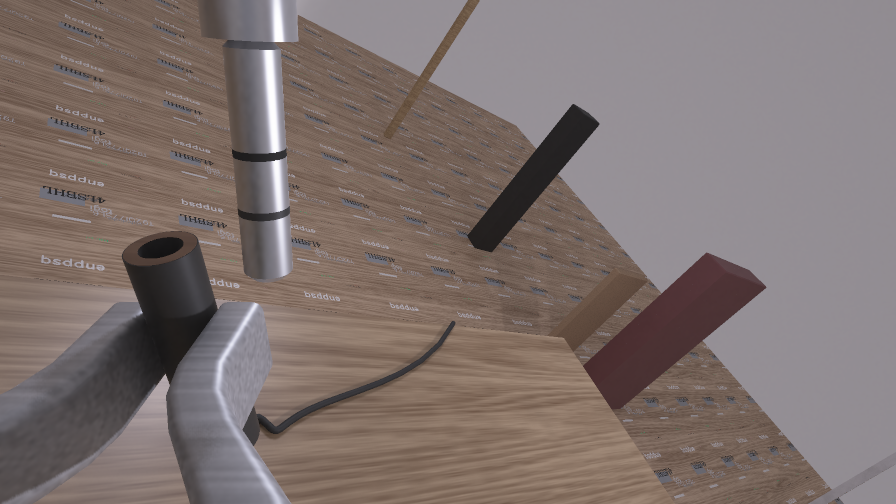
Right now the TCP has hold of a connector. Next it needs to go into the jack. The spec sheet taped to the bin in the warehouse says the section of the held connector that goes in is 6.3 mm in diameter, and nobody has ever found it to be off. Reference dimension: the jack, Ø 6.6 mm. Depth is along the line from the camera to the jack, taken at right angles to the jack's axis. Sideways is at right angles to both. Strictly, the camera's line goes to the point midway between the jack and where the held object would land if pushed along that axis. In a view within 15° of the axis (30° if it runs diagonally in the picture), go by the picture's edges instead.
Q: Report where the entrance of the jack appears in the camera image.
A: (160, 247)

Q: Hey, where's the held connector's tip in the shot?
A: (269, 275)

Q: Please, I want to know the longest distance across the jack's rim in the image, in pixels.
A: 47

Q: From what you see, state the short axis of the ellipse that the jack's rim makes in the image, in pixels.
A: 19

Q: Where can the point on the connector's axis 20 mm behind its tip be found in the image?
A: (257, 127)

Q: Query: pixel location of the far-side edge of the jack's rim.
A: (159, 238)

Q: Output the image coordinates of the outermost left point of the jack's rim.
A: (137, 252)

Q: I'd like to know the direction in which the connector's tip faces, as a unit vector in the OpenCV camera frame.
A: [-0.06, 0.91, 0.40]

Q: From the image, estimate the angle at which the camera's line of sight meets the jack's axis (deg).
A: 63.4

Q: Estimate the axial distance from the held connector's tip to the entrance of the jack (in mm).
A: 2

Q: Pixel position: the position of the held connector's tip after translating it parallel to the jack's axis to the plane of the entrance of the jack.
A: (271, 286)

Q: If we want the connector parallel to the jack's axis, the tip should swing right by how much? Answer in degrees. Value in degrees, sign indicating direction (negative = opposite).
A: +7.1

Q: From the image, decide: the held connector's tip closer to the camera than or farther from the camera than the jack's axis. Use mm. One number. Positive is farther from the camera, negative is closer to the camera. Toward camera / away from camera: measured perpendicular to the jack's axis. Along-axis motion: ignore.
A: -19

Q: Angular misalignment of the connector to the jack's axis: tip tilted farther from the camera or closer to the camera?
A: closer

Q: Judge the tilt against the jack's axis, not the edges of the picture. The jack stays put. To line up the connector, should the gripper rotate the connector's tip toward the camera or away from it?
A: Rotate the tip 5.0° away from the camera.
